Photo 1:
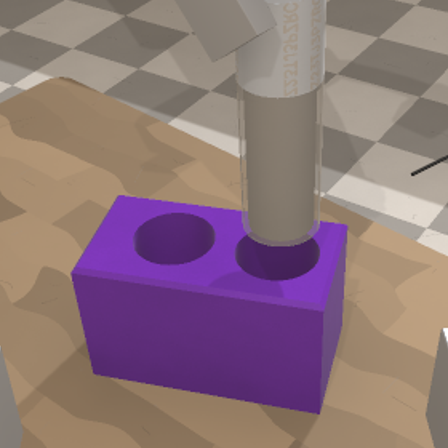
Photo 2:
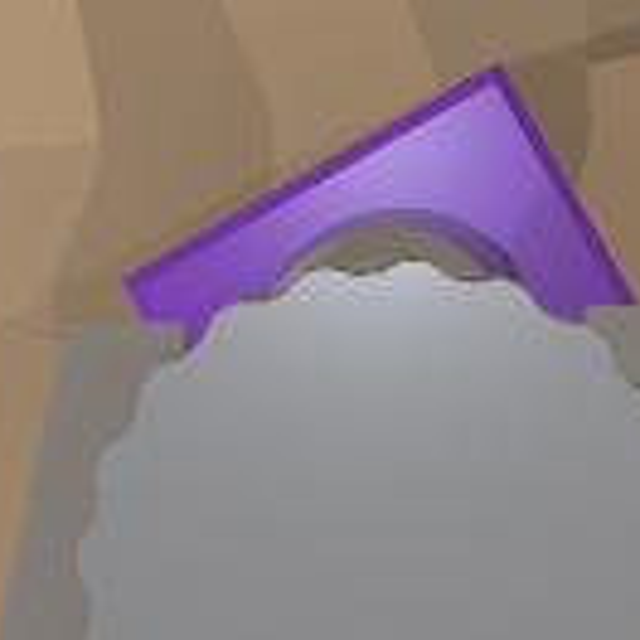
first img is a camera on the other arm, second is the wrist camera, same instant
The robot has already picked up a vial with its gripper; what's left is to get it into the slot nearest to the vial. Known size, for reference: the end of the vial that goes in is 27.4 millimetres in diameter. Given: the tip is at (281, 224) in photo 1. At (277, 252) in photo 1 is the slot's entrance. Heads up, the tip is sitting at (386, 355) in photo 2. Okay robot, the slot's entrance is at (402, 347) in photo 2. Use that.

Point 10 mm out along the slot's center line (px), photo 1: (276, 230)
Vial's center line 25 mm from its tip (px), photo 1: (280, 165)
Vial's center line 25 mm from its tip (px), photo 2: (387, 381)
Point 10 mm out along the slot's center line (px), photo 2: (403, 357)
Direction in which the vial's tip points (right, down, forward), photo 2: [-0.02, -0.05, 1.00]
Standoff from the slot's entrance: 12.0 mm
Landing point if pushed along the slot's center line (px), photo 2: (385, 344)
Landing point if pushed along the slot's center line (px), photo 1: (281, 250)
